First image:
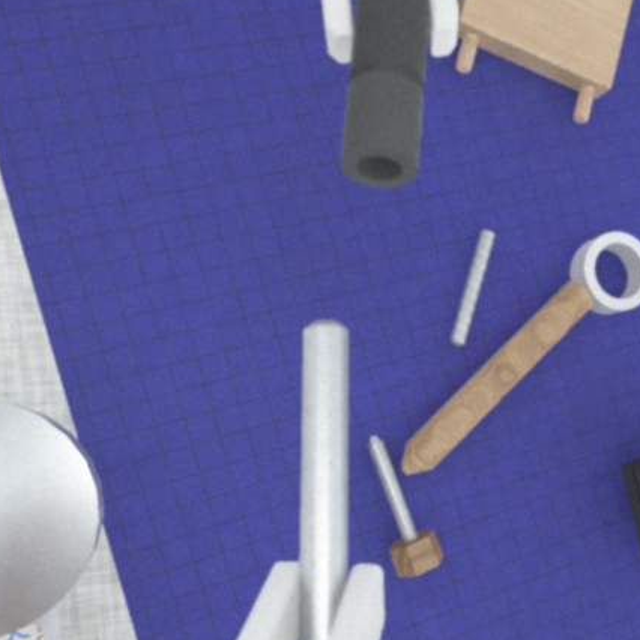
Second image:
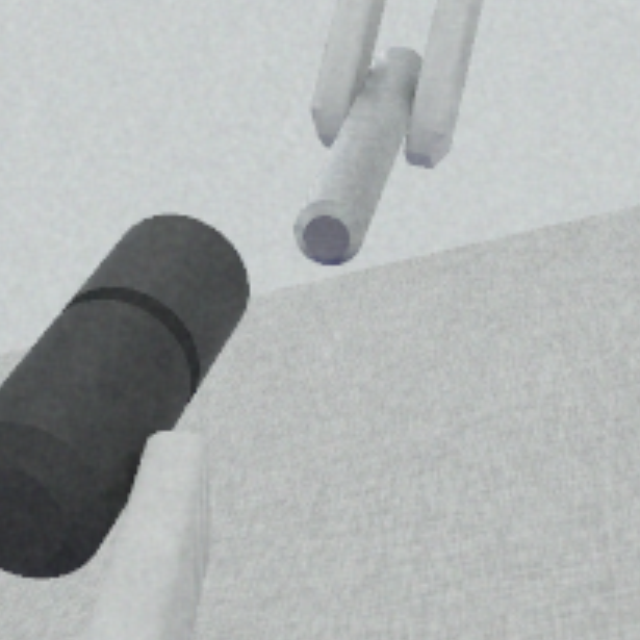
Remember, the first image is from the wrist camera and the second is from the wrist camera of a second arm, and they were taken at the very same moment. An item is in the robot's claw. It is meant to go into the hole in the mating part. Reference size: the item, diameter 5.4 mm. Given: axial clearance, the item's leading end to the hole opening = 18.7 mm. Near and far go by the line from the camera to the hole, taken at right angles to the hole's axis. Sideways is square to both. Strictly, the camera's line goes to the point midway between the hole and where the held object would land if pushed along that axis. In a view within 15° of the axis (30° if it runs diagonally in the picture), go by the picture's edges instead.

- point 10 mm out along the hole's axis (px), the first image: [372, 243]
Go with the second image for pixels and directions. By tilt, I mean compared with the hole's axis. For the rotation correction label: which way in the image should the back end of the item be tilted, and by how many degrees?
Right, 2°
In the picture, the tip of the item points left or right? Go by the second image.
right
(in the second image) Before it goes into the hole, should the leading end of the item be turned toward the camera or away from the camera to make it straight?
away
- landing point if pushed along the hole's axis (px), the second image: [256, 358]
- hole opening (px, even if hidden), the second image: [180, 280]
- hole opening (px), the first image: [379, 168]
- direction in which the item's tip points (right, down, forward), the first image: [-0.03, -0.97, 0.23]
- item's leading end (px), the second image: [326, 237]
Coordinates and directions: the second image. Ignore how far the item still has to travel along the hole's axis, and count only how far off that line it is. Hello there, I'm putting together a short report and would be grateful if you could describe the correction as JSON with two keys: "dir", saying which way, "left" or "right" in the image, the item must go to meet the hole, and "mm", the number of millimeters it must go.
{"dir": "left", "mm": 7.0}
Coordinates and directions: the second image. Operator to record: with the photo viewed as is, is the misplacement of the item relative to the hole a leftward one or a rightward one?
Rightward
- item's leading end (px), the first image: [326, 324]
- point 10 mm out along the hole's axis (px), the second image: [225, 216]
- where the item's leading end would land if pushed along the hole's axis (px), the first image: [339, 186]
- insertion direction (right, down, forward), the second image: [-0.24, 0.31, -0.92]
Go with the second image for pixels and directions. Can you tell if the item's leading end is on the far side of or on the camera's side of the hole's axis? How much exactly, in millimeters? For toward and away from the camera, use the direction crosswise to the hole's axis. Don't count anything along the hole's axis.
far side, 1.9 mm
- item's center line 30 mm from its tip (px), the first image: [323, 578]
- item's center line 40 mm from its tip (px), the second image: [397, 77]
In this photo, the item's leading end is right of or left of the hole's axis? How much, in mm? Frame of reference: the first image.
left, 4.6 mm
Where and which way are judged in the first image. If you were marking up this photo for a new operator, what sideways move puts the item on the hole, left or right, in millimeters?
Right, 4.6 mm
